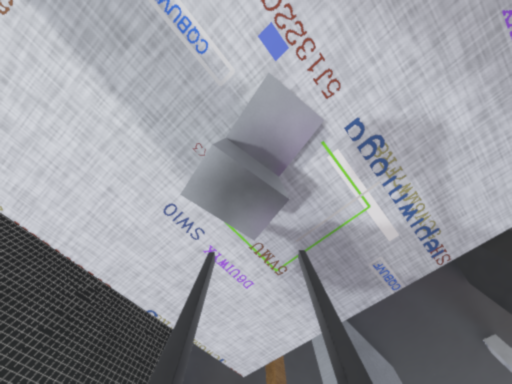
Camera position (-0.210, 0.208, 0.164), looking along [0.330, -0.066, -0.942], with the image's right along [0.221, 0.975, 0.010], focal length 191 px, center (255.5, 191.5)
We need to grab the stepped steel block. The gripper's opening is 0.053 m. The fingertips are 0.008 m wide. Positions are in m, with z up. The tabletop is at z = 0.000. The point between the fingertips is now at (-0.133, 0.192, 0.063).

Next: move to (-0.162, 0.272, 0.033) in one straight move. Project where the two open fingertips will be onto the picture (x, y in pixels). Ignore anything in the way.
(319, 174) and (394, 172)

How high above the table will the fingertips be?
0.033 m

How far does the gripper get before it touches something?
About 0.024 m

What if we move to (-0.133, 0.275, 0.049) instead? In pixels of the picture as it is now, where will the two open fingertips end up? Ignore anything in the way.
(336, 219) and (414, 217)

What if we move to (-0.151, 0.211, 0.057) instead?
(236, 219) and (320, 217)

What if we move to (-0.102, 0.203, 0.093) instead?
(240, 335) and (339, 333)
